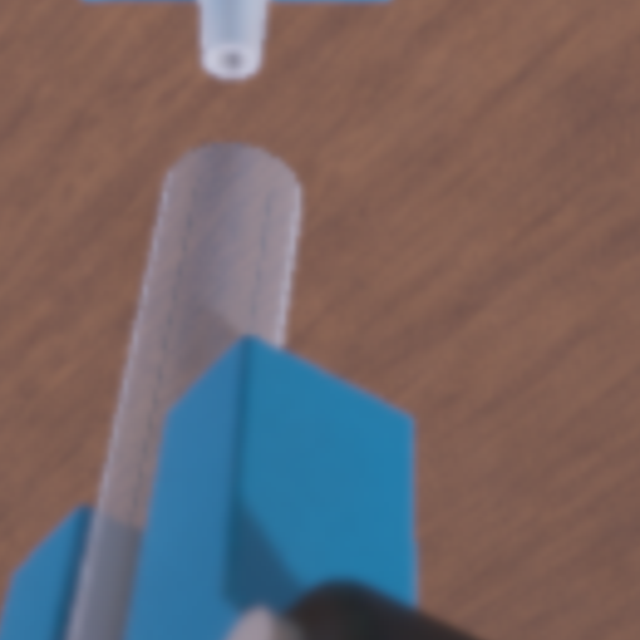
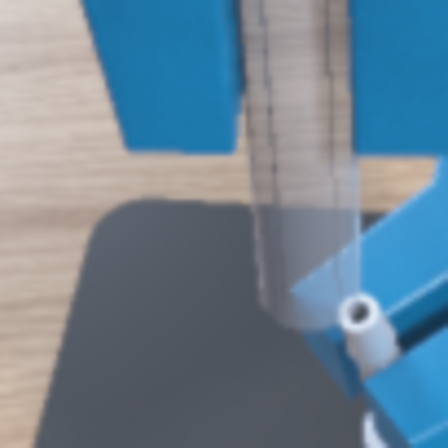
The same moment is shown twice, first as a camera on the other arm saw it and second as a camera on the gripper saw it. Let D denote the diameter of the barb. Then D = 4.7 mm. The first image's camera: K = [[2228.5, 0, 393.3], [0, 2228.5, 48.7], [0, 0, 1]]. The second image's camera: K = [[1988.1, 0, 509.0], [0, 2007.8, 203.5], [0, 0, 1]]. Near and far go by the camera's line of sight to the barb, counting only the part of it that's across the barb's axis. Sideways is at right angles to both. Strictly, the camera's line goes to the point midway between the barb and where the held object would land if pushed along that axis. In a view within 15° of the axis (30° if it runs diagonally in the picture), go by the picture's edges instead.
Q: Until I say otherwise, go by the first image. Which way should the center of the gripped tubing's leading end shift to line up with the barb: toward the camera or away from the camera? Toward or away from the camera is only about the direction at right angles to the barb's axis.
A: Toward
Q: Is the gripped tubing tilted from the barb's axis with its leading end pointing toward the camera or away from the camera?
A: Away
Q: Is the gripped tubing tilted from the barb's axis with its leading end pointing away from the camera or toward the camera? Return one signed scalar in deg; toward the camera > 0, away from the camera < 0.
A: -15
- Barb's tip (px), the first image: [231, 61]
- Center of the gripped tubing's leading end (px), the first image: [233, 191]
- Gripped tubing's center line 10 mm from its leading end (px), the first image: [215, 298]
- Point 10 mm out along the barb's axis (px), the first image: [227, 186]
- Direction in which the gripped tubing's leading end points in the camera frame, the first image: [0.06, -0.62, 0.78]
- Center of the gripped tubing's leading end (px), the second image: [311, 293]
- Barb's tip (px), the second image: [358, 312]
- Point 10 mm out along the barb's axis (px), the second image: [335, 262]
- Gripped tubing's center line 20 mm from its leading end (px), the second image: [302, 138]
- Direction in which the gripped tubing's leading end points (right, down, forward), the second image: [-0.04, 0.67, 0.74]
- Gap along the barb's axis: 8 mm
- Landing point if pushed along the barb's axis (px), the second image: [330, 334]
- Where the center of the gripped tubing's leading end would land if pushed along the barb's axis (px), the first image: [237, 89]
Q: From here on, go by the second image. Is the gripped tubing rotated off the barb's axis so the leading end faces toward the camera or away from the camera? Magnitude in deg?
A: 7° toward
